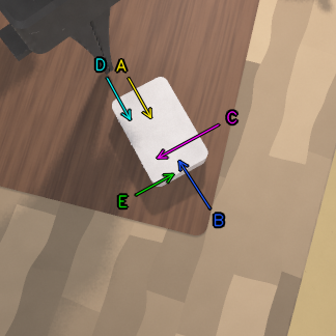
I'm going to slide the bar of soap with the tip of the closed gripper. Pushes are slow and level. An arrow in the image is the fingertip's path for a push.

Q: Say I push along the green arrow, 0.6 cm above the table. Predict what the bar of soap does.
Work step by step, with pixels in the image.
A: The push goes from (136, 194) to (173, 174).
In the image, it goes mostly right.
The center of mass is at (159, 132).
The push's line passes below the center of mass.
Pushing right, below the center of mass, turns it counterclockwise.
Answer: It slides, and turns counterclockwise by about 20° (seen from above).
